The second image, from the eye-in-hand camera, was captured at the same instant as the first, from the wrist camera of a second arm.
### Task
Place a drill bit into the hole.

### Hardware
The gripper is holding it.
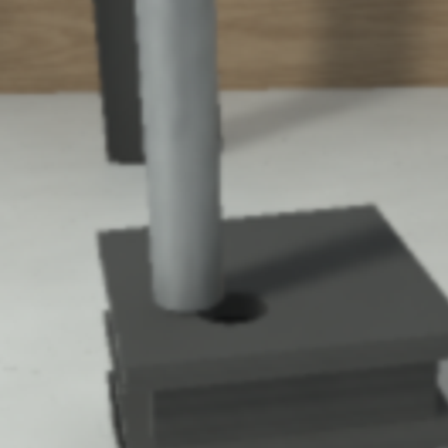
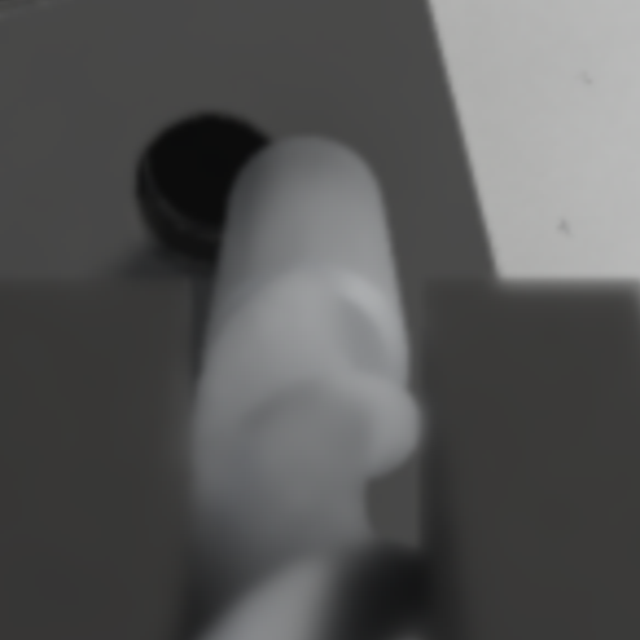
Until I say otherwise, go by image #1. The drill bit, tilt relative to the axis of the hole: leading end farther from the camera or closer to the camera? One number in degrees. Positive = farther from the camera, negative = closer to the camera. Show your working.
Leading end at [189, 302]
30 mm back along its center line: [179, 89]
If it were straight, that would be at [179, 89]
The difference has a component of 0.0 px farther from the camera
At about 2.19 px/mm, that's 0.0 / 2.19 = 0.0 mm
Its back end leans asin(0.0 / 30) = 0° that way
So: 0

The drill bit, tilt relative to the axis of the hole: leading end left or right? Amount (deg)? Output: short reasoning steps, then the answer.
Leading end at [189, 302]
30 mm back along its center line: [179, 89]
If it were straight, that would be at [179, 89]
The difference has a component of 0.0 px right
At about 7.89 px/mm, that's 0.0 / 7.89 = 0.0 mm
Its back end leans asin(0.0 / 30) = 0° that way
So: 0°

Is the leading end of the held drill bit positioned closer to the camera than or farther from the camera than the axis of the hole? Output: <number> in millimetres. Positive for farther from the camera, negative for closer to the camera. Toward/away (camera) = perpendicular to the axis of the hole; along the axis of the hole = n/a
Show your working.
Leading end at [189, 302], hole at [232, 307]
Gap along the axis ≈ 0.2 mm
Pushed straight in, it lands at [189, 303]
Its miss has a component of 5.4 px farther from the camera
Scale that way ≈ 3.11 px/mm
Offset = 5.4 / 3.11 = 1.7 mm
So: 1.7
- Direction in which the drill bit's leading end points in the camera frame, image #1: [0.06, 0.84, 0.54]
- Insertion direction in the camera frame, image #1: [0.06, 0.84, 0.54]
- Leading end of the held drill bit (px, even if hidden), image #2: [306, 210]
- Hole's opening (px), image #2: [210, 194]
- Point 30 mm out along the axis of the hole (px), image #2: [191, 280]
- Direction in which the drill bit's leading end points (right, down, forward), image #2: [0.00, -0.23, 0.97]
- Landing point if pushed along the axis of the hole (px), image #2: [306, 210]
